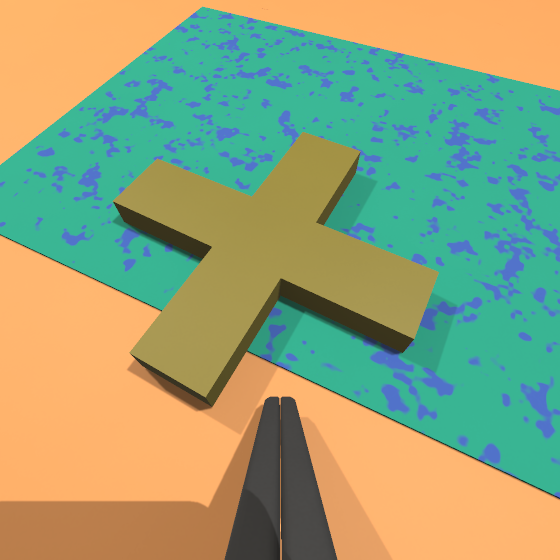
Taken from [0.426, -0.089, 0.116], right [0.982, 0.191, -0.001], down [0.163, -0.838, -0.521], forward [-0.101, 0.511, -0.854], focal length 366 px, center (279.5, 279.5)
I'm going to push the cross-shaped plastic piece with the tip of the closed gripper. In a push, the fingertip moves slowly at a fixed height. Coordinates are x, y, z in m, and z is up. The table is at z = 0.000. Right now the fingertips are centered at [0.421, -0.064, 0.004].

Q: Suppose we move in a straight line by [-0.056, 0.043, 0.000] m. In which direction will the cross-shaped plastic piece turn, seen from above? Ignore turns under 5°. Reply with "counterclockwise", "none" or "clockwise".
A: clockwise
